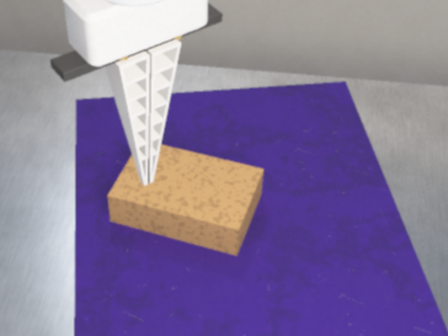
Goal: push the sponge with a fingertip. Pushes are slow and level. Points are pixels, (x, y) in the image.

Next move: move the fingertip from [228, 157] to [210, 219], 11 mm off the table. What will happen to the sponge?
It slides, and turns clockwise by about 40° (seen from above).
